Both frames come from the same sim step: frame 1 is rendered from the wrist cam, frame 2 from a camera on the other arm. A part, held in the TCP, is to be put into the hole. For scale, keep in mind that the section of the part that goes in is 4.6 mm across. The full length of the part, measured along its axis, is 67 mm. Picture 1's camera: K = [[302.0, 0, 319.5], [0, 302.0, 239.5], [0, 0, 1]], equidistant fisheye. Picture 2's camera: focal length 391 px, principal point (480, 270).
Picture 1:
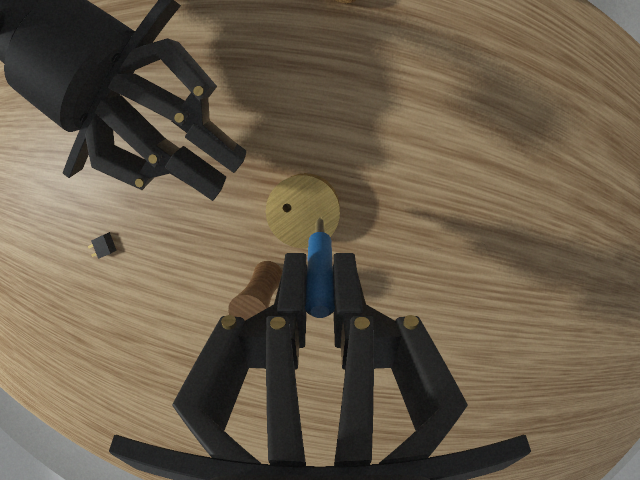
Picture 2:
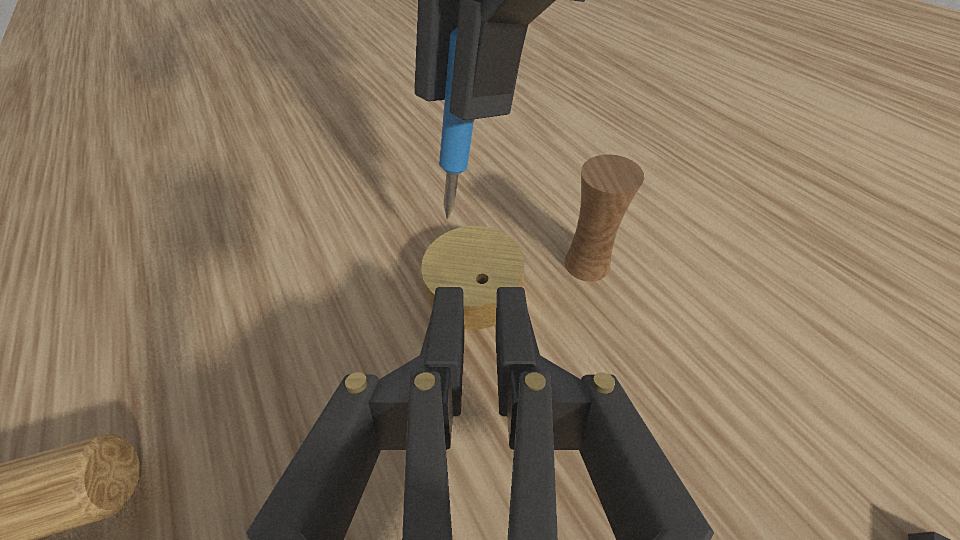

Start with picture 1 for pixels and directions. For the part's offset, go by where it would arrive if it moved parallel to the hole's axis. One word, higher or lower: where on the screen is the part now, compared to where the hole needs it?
lower

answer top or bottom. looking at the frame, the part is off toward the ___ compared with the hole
bottom

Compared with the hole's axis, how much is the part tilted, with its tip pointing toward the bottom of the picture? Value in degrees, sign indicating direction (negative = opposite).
-18

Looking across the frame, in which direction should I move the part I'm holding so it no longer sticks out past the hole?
To the left.

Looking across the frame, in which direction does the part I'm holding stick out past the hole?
To the right.
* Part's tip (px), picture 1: (319, 216)
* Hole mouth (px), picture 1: (287, 208)
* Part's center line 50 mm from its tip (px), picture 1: (319, 279)
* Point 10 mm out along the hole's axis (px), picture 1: (284, 211)
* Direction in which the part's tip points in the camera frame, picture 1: [0.00, -0.56, 0.83]
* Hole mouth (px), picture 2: (482, 278)
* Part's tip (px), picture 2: (447, 218)
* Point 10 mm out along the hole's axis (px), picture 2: (481, 263)
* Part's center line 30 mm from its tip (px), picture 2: (455, 147)
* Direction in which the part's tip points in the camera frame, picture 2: [-0.15, 0.78, 0.61]
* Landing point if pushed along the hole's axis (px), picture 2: (452, 250)
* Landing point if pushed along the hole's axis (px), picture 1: (321, 209)

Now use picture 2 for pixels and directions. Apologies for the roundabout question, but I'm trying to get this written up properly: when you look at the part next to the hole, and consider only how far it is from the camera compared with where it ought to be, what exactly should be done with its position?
Move it closer to the camera

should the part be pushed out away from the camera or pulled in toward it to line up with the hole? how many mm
pulled in toward the camera, 17.4 mm
